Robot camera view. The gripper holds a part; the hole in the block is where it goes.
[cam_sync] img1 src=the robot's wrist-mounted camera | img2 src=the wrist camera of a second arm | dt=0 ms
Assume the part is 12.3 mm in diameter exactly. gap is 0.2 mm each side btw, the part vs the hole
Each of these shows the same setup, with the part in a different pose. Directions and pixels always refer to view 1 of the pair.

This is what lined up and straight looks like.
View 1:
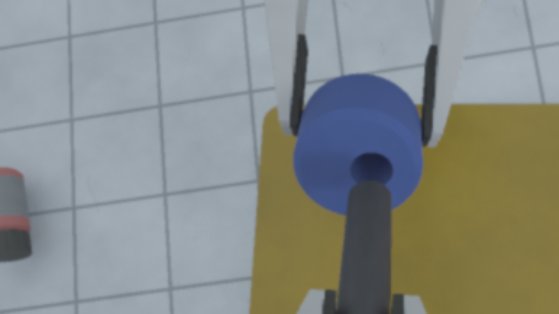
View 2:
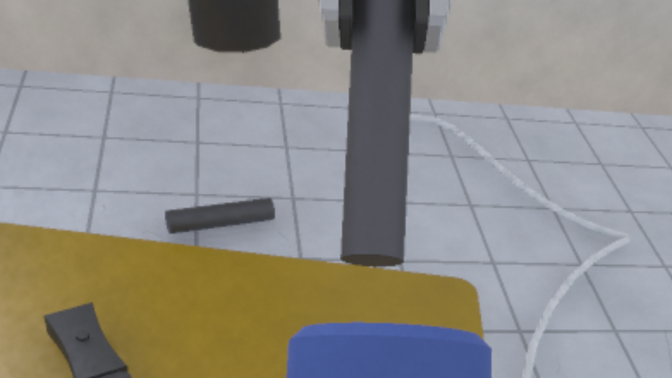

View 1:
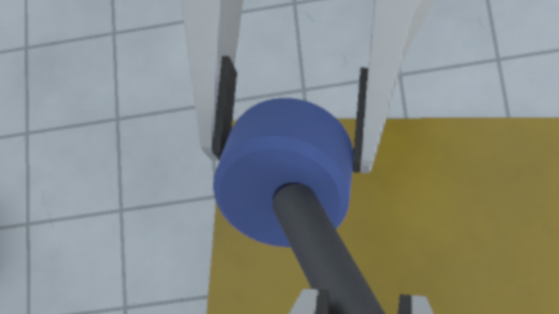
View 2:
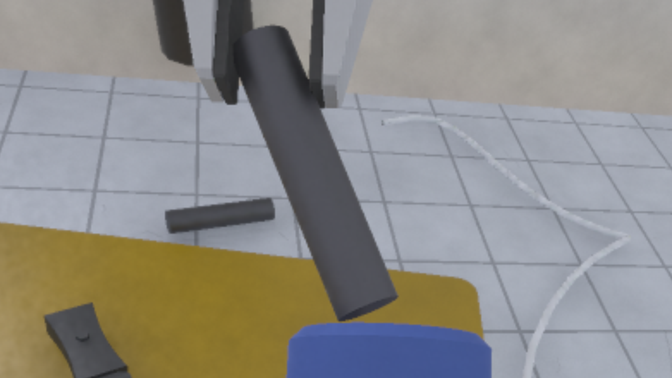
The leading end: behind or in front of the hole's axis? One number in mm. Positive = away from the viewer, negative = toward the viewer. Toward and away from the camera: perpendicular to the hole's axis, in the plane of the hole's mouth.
-2.6
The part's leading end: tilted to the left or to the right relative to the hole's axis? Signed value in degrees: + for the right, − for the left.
-24
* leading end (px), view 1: (294, 202)
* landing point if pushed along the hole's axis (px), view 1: (296, 193)

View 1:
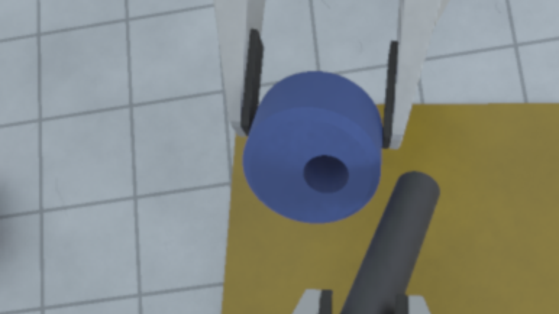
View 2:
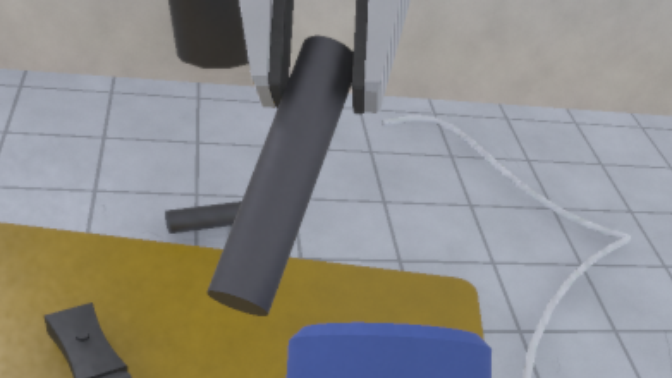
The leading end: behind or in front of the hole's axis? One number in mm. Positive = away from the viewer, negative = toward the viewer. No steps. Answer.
0.0
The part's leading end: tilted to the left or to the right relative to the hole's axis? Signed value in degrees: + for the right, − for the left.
15
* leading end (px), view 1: (418, 188)
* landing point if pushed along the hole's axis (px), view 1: (417, 179)
